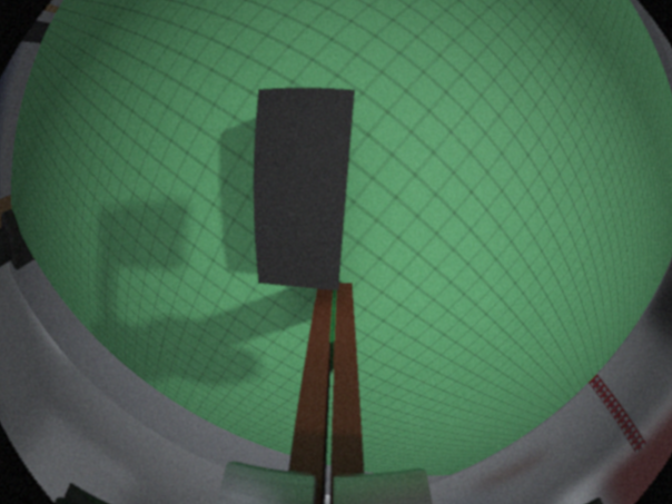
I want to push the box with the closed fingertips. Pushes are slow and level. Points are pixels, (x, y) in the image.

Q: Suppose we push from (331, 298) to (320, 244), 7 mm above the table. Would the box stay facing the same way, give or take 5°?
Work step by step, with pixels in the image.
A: In the image, it goes mostly up.
The center of mass is at (305, 187). Projected to the push's height, it's at (309, 184).
The push's line passes through the center of mass.
Pushing up, through the center of mass, slides it with almost no turn.
Answer: Yes
